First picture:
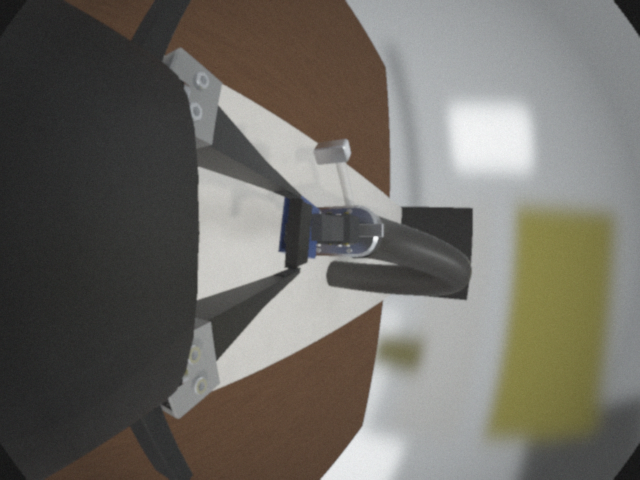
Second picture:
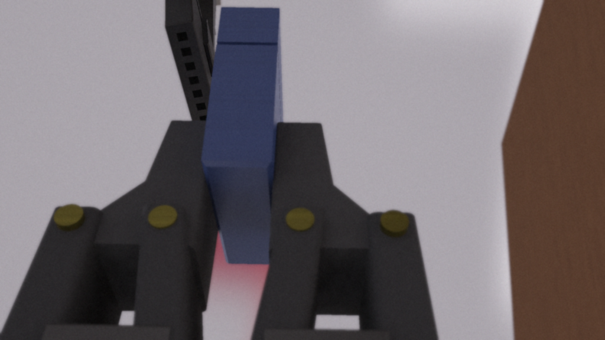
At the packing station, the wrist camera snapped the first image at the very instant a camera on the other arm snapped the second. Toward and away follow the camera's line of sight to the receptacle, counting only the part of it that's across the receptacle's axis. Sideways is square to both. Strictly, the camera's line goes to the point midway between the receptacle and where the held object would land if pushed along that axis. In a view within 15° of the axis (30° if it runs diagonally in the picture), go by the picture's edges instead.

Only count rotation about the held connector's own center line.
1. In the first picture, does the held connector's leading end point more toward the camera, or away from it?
Away
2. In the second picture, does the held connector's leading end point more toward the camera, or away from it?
Toward
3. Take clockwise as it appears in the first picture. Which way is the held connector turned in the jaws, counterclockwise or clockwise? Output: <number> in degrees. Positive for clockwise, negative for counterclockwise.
5
